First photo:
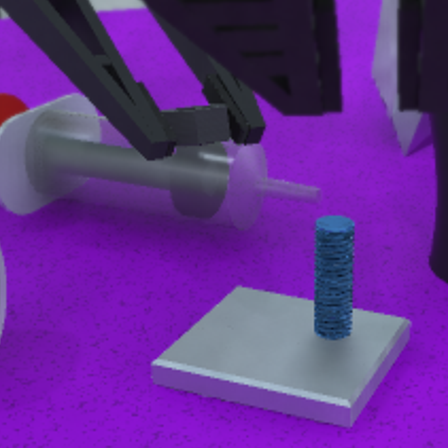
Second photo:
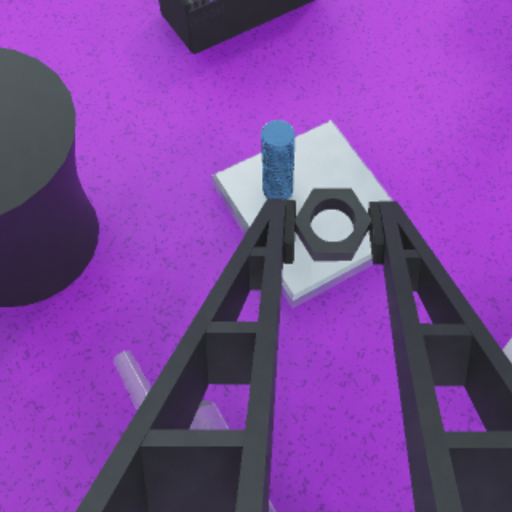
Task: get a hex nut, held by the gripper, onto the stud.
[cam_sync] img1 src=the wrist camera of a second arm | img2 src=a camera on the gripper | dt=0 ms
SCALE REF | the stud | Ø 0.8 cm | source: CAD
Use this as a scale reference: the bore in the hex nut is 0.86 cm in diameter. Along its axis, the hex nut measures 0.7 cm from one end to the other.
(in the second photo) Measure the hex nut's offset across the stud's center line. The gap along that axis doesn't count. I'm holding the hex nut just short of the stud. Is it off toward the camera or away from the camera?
It's off toward the camera.
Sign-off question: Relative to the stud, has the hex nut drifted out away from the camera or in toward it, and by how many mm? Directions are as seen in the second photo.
In toward the camera, 30.5 mm
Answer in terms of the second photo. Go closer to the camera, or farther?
Farther.
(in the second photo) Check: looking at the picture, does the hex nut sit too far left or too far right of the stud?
Too far right
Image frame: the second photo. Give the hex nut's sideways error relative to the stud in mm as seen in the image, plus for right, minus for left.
+12.4 mm
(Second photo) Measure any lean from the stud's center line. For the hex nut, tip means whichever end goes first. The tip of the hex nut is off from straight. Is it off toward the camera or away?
away
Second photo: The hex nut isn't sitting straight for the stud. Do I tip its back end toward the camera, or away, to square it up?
Away
